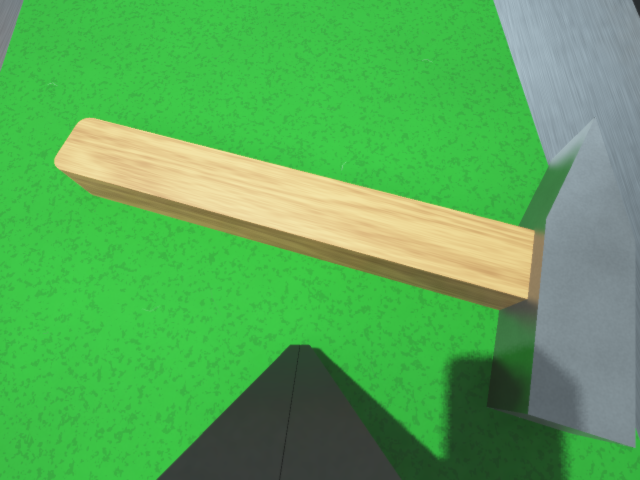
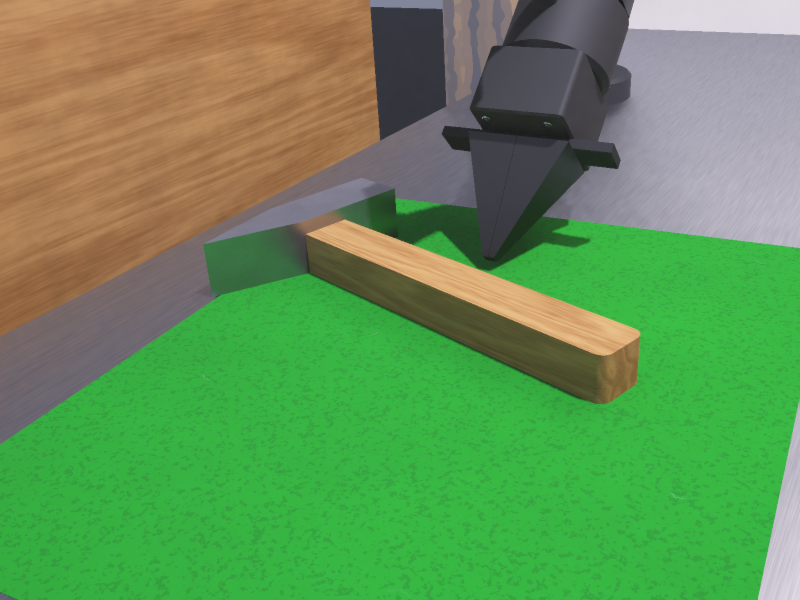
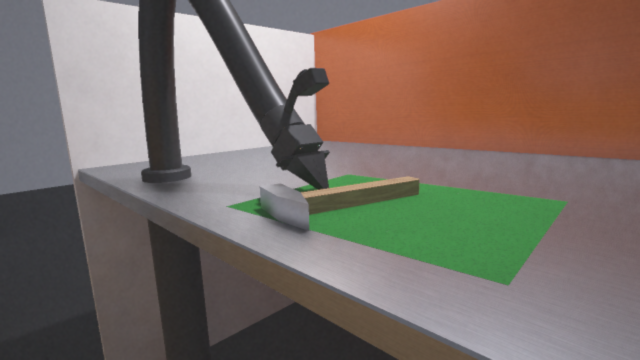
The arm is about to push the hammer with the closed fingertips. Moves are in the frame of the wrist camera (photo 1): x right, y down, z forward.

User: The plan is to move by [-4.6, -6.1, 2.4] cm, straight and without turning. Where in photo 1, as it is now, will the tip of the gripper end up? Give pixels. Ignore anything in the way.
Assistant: [197, 192]

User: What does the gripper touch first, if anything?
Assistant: The hammer
